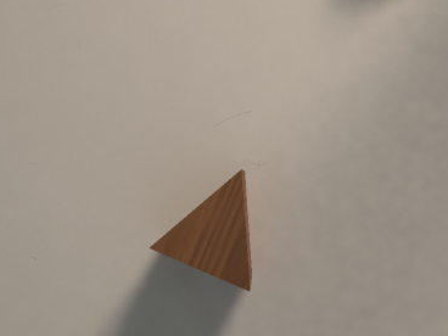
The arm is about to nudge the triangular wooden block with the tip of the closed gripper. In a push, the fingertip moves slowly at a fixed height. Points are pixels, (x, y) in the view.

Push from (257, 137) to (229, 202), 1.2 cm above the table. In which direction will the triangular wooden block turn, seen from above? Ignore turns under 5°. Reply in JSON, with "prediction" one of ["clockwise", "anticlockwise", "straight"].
{"prediction": "straight"}
